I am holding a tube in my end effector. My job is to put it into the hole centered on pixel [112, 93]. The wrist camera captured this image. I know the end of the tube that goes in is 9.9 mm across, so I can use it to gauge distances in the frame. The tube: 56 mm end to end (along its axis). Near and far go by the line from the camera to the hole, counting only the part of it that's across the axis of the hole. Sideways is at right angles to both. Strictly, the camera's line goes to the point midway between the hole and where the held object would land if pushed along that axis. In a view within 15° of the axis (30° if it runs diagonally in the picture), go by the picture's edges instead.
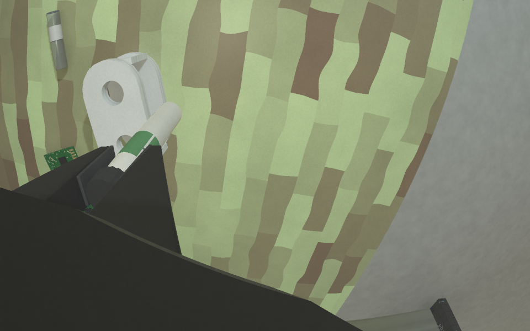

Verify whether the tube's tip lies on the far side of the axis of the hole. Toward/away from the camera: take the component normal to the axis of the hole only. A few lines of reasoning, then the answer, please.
Tip at (170, 112), hole at (112, 93)
Gap along the axis ≈ 7.9 mm
Pushed straight in, it lands at (176, 106)
Its miss has a component of 45.9 px to the near side
Scale that way ≈ 2.02 px/mm
Offset = 45.9 / 2.02 = 22.7 mm
Answer: No
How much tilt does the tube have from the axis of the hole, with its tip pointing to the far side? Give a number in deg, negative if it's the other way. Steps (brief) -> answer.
If it were straight, the tube would be seen about 25° from end-on
It's seen about 29° from end-on
Its rear end leans 29 - 25 = 4° to the far side, so its tip points to the near side
Answer: -4
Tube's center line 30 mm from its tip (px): (142, 148)
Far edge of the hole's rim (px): (104, 100)
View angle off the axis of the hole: 32°
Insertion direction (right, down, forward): [0.00, -0.46, 0.89]
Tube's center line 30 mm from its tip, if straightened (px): (143, 141)
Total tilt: 5°
